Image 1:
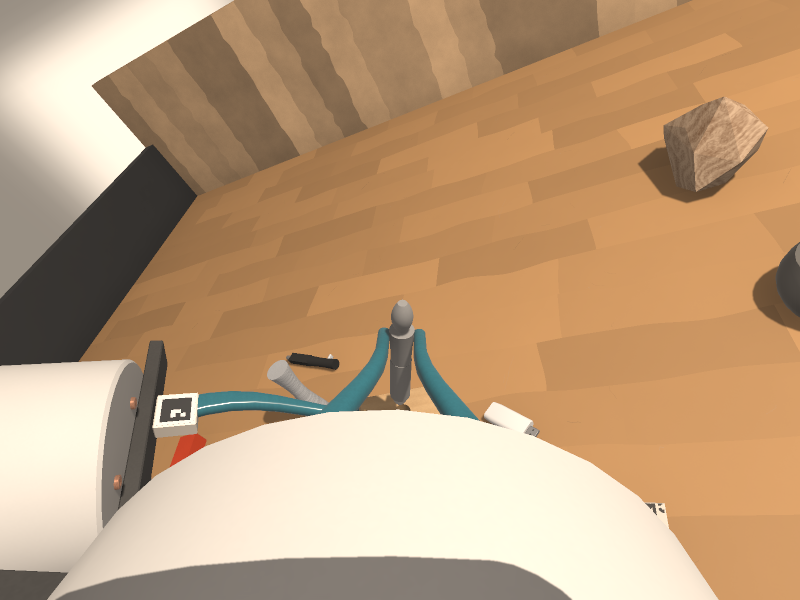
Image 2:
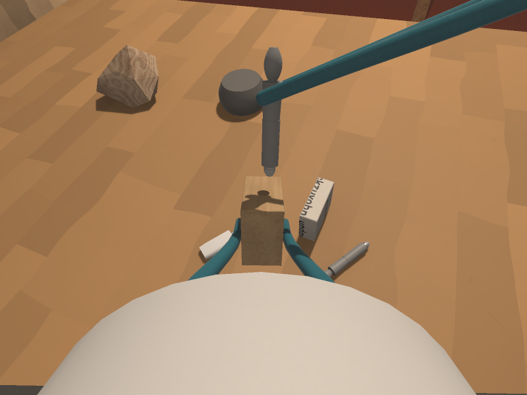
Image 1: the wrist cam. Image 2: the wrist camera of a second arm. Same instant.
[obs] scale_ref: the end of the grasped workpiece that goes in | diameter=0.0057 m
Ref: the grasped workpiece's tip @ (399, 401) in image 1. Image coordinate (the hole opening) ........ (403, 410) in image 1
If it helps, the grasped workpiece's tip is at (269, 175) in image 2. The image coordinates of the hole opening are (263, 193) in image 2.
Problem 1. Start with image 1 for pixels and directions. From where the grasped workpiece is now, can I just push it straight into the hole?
Not yet. Shift the grasped workpiece 1.6 mm right and 3.5 mm to the far side. Then guide it straight in.
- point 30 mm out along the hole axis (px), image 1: (405, 367)
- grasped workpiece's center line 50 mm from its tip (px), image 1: (402, 318)
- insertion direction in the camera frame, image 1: [-0.02, 0.73, 0.68]
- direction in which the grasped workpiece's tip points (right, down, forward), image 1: [-0.01, 0.72, 0.69]
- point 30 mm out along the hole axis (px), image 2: (264, 137)
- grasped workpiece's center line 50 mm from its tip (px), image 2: (273, 66)
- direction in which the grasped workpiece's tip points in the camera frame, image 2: [-0.02, 0.87, 0.49]
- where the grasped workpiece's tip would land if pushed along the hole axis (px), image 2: (268, 195)
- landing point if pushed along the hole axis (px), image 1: (399, 416)
